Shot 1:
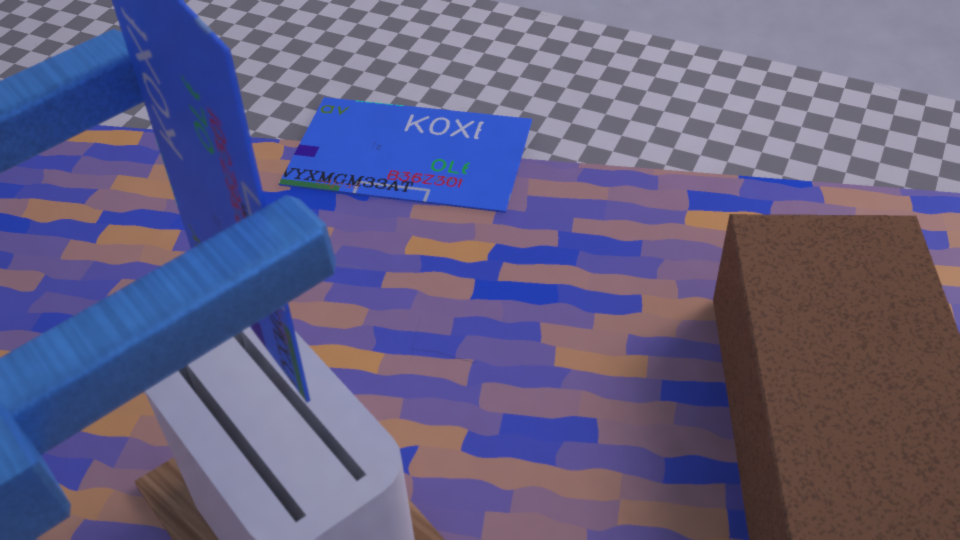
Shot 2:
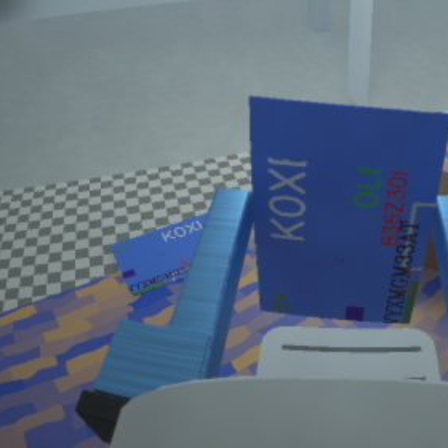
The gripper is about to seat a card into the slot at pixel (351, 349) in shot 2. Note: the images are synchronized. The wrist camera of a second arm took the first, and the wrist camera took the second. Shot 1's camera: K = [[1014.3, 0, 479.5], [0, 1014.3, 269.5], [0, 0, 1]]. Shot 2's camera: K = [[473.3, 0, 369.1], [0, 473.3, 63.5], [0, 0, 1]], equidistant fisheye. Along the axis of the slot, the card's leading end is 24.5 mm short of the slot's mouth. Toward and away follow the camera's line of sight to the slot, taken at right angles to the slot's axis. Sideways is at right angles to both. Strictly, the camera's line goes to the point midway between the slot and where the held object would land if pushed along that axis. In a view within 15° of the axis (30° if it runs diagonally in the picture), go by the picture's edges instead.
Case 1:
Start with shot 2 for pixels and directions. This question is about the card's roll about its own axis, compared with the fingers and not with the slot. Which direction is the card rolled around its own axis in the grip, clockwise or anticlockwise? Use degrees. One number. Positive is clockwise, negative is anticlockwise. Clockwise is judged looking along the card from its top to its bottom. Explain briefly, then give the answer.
Across its bottom, its midline runs from (264, 310) to (405, 323)
Square in the fingers, that would run from (263, 313) to (405, 320)
So it's rolled about 3° clockwise
Final answer: 3

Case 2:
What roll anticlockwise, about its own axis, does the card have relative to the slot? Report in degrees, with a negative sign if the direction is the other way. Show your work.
Across its bottom, its midline runs from (264, 310) to (405, 323)
Matched to the slot, that would run from (263, 313) to (405, 320)
So it's rolled about 3° clockwise
Final answer: -3

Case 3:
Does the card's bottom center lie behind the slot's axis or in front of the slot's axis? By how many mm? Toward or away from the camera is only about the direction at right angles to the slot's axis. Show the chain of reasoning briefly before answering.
Shot 2: bottom at (334, 318), slot at (351, 349)
Shot 1: bottom at (246, 319), slot at (294, 399)
Let g be the gap along the axis, d the offset away from shot 2's camera, and s the offset to the right in shot 2
s ≈ -6.7 mm
In shot 2 it looks 11.3 mm out along the axis: 0.57 g + 0.82 d + 0.02 s = 11.3
In shot 1 it looks -5.2 mm across the axis (right is positive): 0.95 d + 0.33 s = -5.2
Solving: g = 24.6 mm, d = -3.1 mm
Final answer: In front, 3.1 mm
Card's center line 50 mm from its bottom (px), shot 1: (197, 144)
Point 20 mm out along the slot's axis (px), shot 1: (278, 344)
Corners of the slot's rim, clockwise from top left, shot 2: (282, 344), (420, 346), (421, 351), (281, 349)
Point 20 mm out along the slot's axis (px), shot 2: (353, 320)
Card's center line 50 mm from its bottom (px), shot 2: (342, 214)
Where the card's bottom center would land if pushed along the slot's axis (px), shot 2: (334, 355)
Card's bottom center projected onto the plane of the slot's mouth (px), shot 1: (267, 388)

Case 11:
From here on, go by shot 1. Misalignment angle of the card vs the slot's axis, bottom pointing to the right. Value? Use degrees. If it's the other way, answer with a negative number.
-1

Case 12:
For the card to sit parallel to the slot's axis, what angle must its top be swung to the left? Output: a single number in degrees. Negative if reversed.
1
